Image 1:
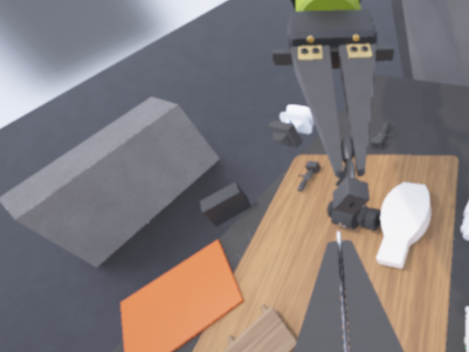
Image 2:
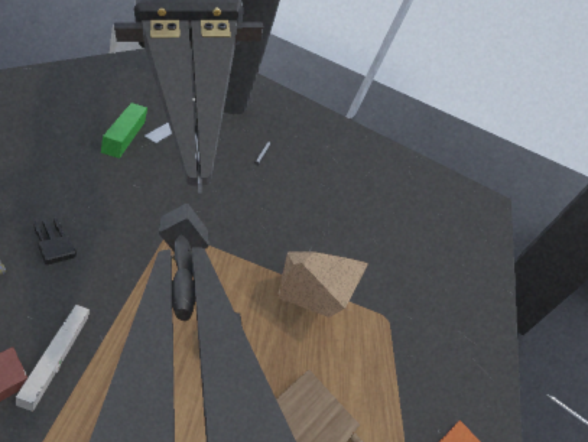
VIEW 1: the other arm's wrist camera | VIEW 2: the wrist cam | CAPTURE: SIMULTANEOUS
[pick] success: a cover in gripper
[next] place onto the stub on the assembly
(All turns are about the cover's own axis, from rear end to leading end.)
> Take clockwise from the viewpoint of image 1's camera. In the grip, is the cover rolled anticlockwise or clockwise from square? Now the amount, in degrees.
clockwise, 30°

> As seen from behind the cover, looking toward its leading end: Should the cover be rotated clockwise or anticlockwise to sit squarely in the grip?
clockwise

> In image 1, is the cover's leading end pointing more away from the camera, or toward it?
toward
